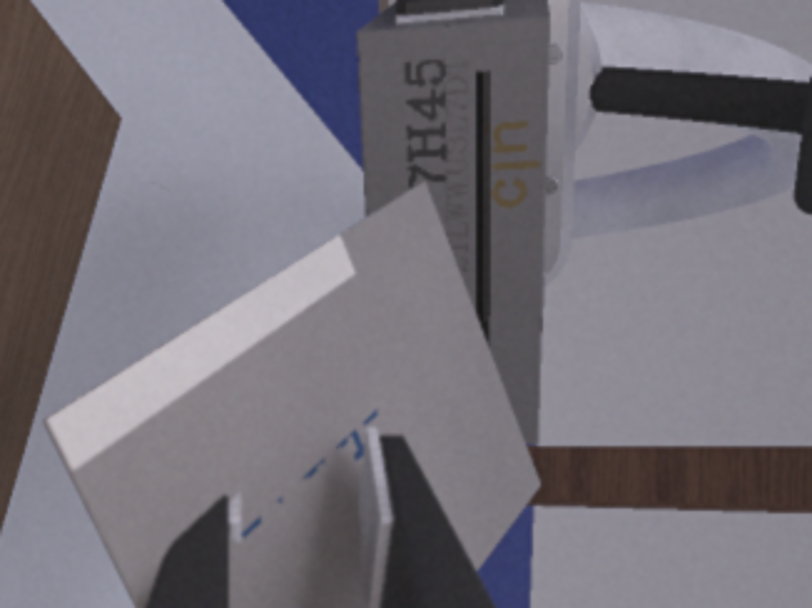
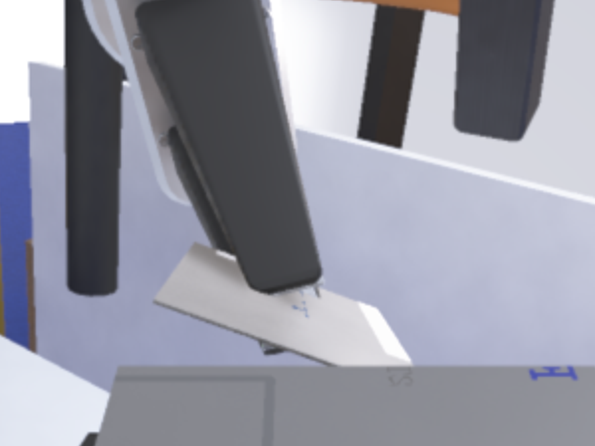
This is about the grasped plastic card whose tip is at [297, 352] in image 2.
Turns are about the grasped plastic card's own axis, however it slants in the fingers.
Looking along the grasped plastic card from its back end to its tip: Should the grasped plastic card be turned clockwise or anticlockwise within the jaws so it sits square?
clockwise
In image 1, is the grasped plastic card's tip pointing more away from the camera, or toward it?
away
